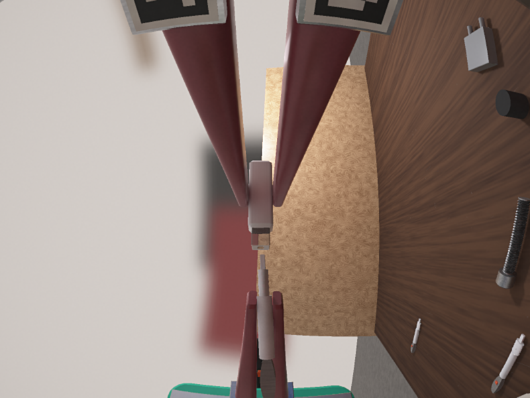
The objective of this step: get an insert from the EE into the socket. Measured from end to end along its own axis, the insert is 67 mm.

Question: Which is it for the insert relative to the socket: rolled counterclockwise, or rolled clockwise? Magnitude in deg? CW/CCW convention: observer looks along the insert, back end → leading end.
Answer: Can't tell exactly from this view: somewhere between 33 degrees clockwise and 21 degrees counterclockwise. A closer look or another angle would help.
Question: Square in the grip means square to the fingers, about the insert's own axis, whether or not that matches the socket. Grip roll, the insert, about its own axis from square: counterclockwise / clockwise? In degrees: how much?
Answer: Can't tell exactly from this view: somewhere between 9 degrees clockwise and 44 degrees counterclockwise. A closer look or another angle would help.
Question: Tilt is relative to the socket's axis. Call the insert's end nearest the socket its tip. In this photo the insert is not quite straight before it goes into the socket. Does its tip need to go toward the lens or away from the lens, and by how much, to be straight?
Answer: Away from the lens, 4°
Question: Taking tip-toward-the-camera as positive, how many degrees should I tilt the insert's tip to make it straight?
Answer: -4 degrees
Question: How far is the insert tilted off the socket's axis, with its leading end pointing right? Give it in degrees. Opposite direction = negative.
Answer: -2
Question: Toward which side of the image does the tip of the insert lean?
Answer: Left
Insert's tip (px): (262, 255)
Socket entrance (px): (260, 247)
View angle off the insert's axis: 82 degrees
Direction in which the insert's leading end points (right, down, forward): [-0.04, -0.94, 0.34]
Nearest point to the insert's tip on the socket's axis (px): (260, 254)
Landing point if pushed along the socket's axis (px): (262, 248)
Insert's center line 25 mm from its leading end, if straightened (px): (262, 311)
